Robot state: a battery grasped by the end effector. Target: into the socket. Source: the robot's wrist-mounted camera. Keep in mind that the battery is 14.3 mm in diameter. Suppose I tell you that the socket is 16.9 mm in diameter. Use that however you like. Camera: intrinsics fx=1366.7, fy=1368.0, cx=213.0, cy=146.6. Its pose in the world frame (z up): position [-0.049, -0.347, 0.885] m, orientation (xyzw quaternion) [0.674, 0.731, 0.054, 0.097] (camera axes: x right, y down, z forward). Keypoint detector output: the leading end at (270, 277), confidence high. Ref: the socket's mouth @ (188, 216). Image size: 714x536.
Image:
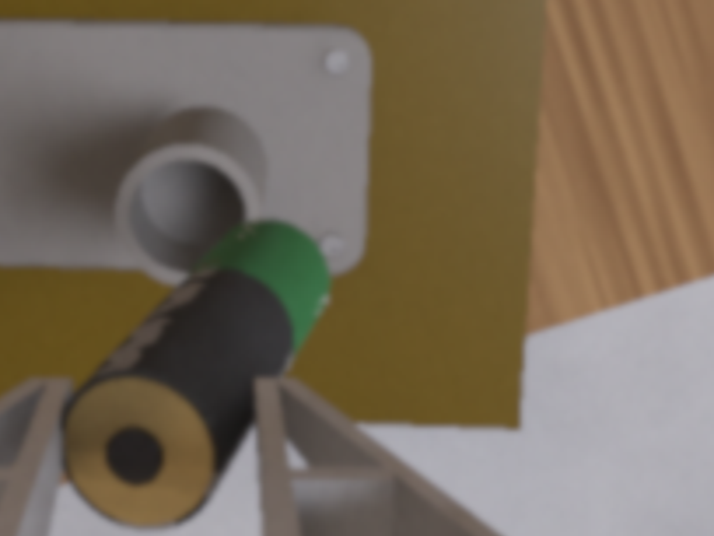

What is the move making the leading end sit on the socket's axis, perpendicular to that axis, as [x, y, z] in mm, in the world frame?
[3.2, -12.5, 0.0]

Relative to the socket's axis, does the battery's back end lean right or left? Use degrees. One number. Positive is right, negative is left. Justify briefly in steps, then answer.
Leading end at (270, 277)
50 mm back along its center line: (137, 452)
If it were straight, that would be at (253, 463)
The difference has a component of 115.7 px left
At about 12.26 px/mm, that's 115.7 / 12.26 = 9.4 mm
Its back end leans asin(9.4 / 50) = 11° that way, so its leading end points right
So: -11

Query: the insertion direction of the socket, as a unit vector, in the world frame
[0.00, 0.00, -1.00]

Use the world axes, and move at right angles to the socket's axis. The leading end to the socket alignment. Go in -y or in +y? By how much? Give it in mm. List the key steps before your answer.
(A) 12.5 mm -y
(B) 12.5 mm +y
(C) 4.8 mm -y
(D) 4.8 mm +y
Move right ≈ -12.0 mm, along [0.13, 0.99, 0.00]
Move away from the camera ≈ 4.8 mm, along [0.99, -0.13, 0.00]
y: -12.0 × 0.99 + 4.8 × -0.13 = -12.5 mm
So: A

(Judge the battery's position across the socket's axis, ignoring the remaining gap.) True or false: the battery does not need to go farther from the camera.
False

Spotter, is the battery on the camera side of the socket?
Yes
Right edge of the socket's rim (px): (245, 229)
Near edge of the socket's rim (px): (199, 160)
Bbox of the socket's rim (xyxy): [130, 159, 246, 272]
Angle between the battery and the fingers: 15 deg
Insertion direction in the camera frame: [0.07, -0.21, 0.98]
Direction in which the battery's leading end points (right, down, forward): [0.26, -0.20, 0.95]
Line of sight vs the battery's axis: 21 deg
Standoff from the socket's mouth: 34.9 mm
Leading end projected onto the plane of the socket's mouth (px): (277, 202)
